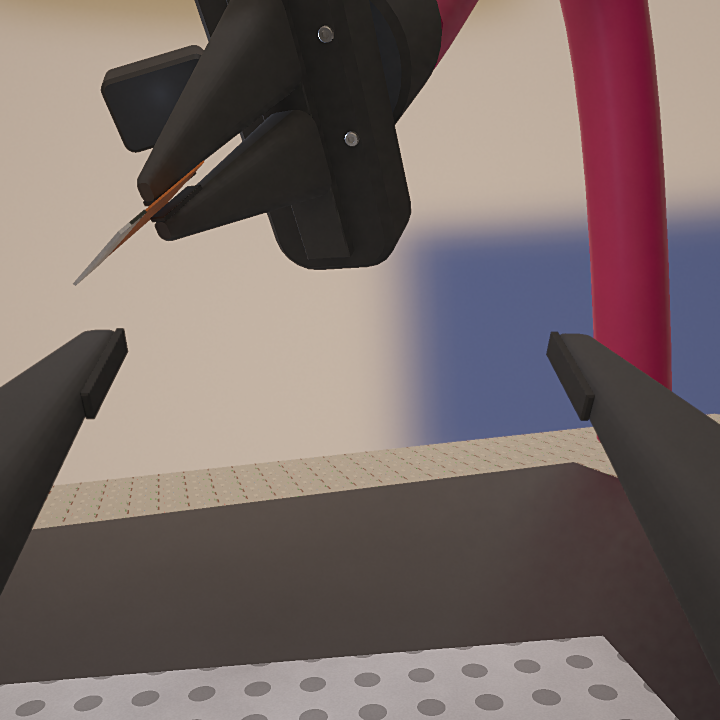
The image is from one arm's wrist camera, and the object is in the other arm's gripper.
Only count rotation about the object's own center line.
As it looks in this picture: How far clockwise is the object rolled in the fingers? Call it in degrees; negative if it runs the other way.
-30.8
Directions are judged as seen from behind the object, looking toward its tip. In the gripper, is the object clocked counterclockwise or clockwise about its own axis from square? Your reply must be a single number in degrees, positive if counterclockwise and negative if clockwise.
-30.8
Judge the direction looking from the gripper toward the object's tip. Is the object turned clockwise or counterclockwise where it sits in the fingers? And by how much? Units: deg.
30.8° clockwise
